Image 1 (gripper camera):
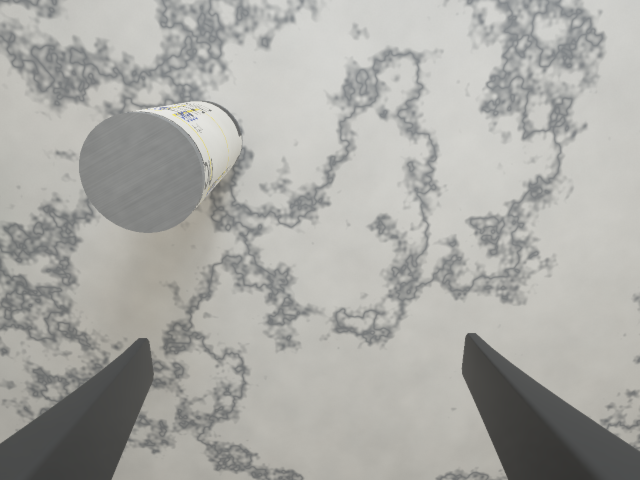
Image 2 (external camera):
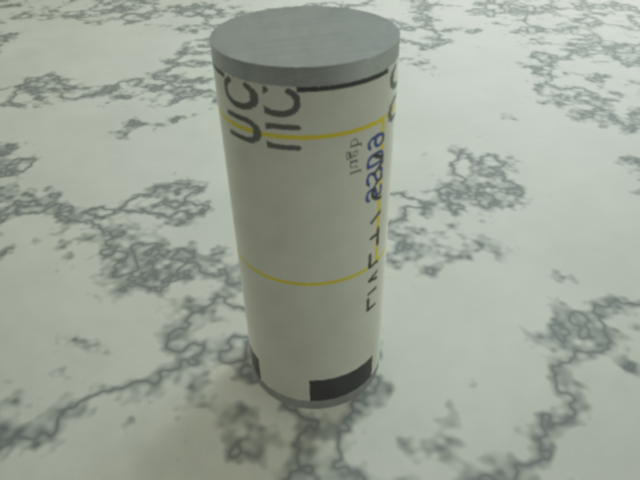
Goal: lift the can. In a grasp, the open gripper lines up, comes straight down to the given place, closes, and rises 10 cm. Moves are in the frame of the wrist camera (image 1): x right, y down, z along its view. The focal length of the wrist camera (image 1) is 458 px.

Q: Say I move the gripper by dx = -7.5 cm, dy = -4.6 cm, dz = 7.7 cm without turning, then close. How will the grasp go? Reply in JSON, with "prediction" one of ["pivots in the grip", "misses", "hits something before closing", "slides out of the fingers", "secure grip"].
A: {"prediction": "slides out of the fingers"}

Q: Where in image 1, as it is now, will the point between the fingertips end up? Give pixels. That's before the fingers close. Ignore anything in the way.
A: (160, 223)

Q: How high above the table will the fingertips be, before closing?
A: 11.4 cm

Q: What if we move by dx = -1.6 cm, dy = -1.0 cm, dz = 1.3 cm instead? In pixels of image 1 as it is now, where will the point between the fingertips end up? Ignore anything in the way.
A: (266, 316)

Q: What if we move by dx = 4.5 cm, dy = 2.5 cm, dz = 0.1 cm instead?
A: (445, 429)

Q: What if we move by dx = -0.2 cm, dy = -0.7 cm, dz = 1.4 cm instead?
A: (305, 326)

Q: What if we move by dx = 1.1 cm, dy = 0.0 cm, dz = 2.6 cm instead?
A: (338, 338)

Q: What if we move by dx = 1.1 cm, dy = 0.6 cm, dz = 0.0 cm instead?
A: (343, 374)

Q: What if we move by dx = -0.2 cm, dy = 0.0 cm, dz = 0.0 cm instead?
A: (304, 355)

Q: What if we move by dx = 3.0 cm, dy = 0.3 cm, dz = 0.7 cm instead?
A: (398, 359)

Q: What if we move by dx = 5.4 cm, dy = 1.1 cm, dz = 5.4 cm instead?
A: (434, 348)
